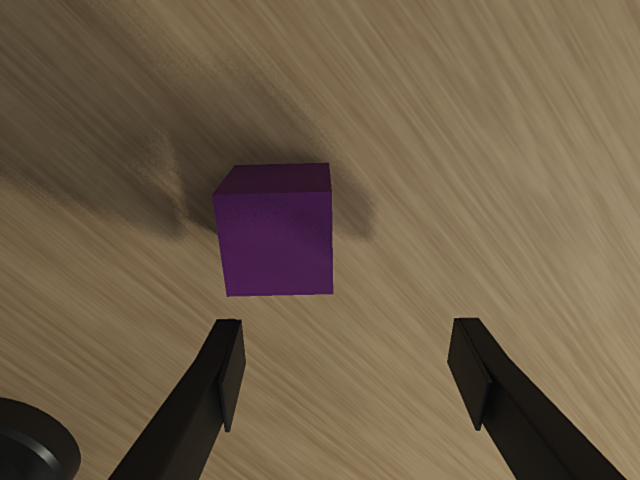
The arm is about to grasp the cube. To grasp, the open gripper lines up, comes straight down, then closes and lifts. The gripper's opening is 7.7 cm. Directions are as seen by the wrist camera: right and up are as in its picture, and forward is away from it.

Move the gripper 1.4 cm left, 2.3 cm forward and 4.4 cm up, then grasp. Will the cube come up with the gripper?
Yes.

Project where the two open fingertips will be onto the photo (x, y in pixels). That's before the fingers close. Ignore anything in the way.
(221, 225) and (400, 224)

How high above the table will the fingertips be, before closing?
2.2 cm
